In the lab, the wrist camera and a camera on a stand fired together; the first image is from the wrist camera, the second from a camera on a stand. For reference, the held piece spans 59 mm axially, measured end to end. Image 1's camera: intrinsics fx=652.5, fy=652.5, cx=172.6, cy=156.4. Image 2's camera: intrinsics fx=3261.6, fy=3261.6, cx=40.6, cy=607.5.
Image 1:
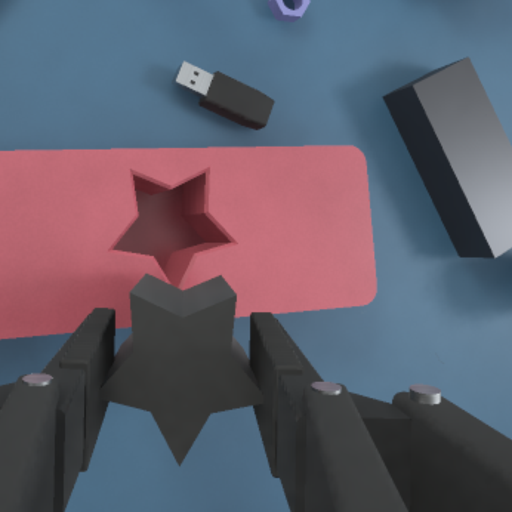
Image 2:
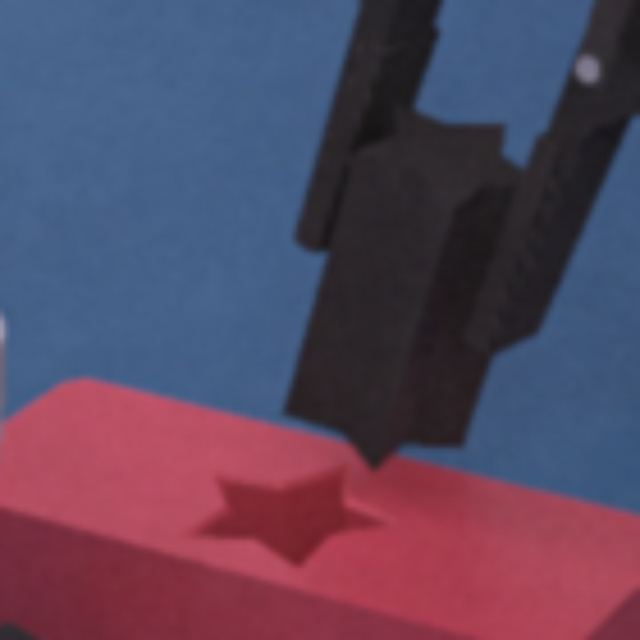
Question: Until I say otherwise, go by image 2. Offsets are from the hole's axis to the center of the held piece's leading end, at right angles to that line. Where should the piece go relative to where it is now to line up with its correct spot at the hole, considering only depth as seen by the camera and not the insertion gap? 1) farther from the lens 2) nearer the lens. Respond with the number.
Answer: 2

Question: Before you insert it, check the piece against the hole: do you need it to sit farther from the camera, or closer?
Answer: Closer

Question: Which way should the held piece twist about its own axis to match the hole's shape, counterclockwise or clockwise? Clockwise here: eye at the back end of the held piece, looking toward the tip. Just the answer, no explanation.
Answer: counterclockwise

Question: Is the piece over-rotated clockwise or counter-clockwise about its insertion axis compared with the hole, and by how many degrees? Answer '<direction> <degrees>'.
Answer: clockwise 4

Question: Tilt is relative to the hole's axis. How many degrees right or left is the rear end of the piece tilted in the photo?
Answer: 14° right.

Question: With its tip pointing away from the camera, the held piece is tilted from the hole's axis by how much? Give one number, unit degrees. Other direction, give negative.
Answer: 9

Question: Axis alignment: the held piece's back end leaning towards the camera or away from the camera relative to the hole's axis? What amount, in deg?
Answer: towards, 9°
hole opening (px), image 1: [173, 225]
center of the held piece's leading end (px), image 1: [182, 326]
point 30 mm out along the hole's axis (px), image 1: [204, 222]
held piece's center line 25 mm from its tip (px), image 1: [182, 341]
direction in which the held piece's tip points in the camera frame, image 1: [0.02, 0.11, 0.99]
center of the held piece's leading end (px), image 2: [371, 414]
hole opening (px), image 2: [289, 512]
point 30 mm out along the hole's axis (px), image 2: [284, 366]
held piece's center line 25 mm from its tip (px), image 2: [404, 307]
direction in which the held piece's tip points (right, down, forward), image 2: [-0.18, 0.76, 0.63]
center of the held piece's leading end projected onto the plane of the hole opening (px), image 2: [372, 449]
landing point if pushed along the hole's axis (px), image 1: [175, 323]
